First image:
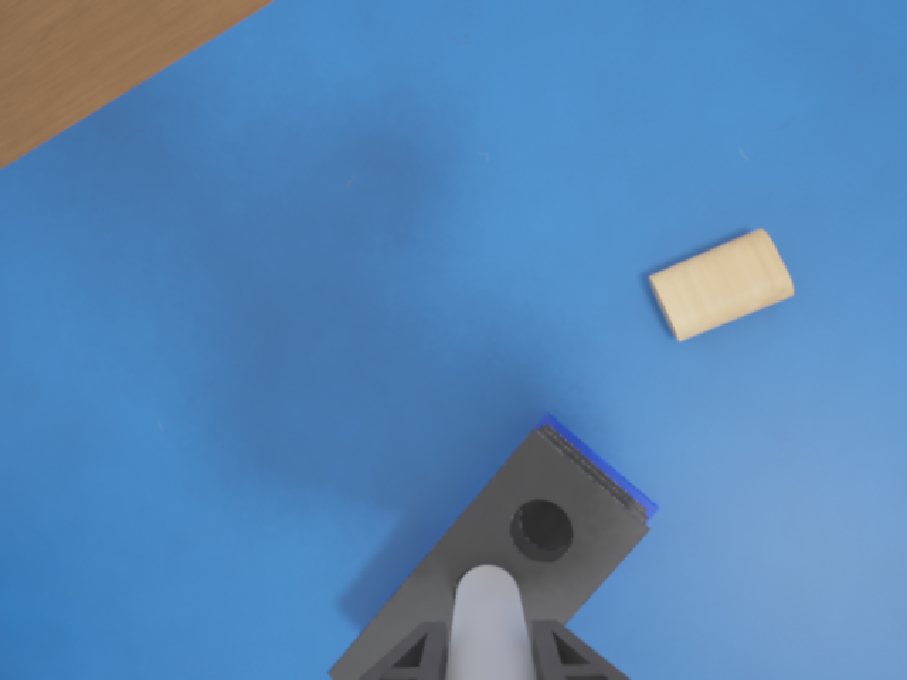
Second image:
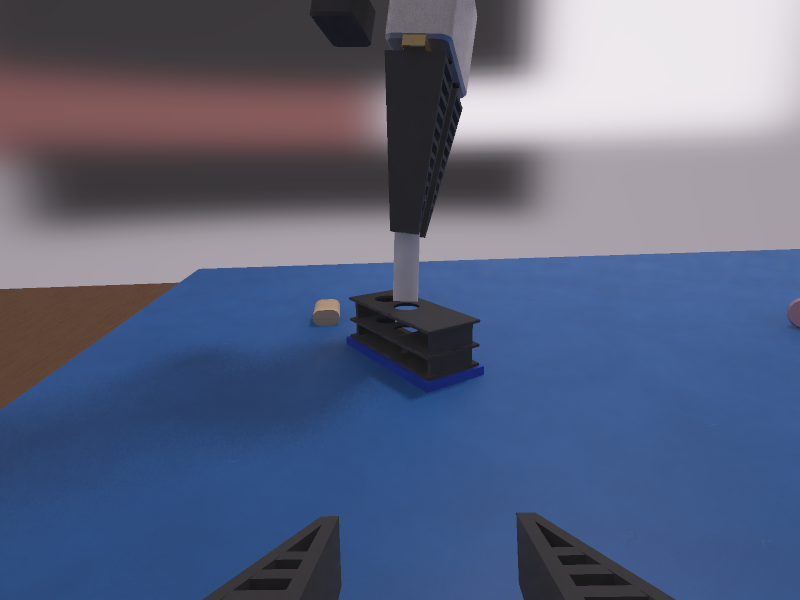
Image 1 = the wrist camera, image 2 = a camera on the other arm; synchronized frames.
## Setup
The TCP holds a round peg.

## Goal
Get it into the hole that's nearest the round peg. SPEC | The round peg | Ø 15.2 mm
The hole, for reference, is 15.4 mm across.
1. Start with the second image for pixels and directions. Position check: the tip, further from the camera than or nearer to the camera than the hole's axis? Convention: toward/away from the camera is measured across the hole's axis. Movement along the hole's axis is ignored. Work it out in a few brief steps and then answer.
The second image: tip at [405, 300], hole at [406, 306]
The first image: tip at [487, 597], hole at [483, 598]
Let g be the gap along the axis, d the offset away from the second image's camera, and s the offset to the right in the second image
s ≈ -0.6 mm
In the second image it looks 3.4 mm out along the axis: 0.96 g + 0.28 d = 3.4
In the first image it looks -0.7 mm out along the axis: 0.36 g - 0.72 d + 0.59 s = -0.7
Solving: g = 3.0 mm, d = 2.0 mm
Final answer: Further

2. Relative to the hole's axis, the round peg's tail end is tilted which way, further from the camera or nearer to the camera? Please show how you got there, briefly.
If it were straight, the round peg would be seen about 75° from end-on
It's seen about 88° from end-on
Its tail end leans 88 - 75 = 13° further from the camera, so its tip points nearer to the camera
Final answer: Further

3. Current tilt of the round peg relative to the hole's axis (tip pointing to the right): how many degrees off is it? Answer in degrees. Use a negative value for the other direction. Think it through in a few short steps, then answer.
Tip at [405, 300]
30 mm back along its center line: [406, 250]
If it were straight, that would be at [404, 251]
The difference has a component of 1.7 px to the right
At about 1.69 px/mm, that's 1.7 / 1.69 = 1.0 mm
Its tail end leans asin(1.0 / 30) = 2° that way, so its tip points to the left
Final answer: -2

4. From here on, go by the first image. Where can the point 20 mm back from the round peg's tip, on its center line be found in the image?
[488, 625]

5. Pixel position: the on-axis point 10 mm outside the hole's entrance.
[473, 611]

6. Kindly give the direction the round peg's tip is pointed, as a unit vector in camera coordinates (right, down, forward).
[0.04, 0.11, 0.99]

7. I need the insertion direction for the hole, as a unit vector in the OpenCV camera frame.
[0.27, 0.08, 0.96]

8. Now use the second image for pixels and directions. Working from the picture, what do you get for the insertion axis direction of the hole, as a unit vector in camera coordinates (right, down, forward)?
[0.01, 0.96, 0.26]

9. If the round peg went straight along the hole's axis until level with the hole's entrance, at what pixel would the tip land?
[405, 305]

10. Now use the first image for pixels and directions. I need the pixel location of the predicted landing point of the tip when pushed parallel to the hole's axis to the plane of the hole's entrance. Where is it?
[490, 594]
